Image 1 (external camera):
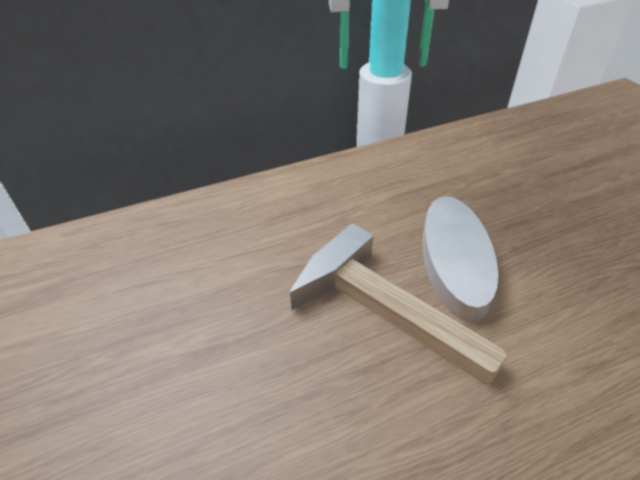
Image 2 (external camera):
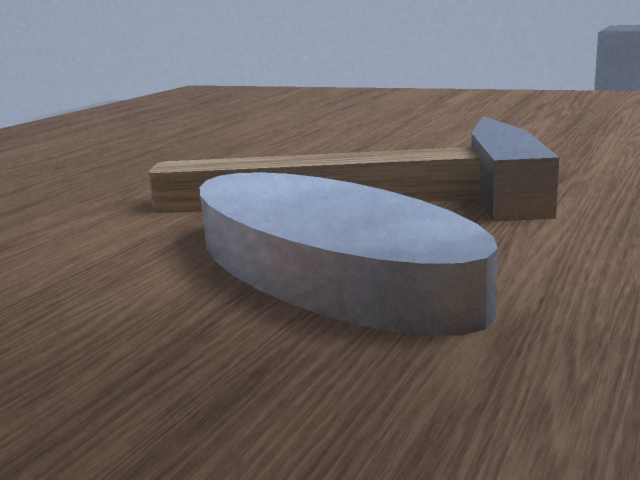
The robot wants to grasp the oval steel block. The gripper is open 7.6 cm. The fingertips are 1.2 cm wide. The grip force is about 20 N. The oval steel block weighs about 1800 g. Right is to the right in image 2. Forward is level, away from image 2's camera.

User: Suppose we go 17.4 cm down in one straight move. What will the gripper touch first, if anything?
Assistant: The table
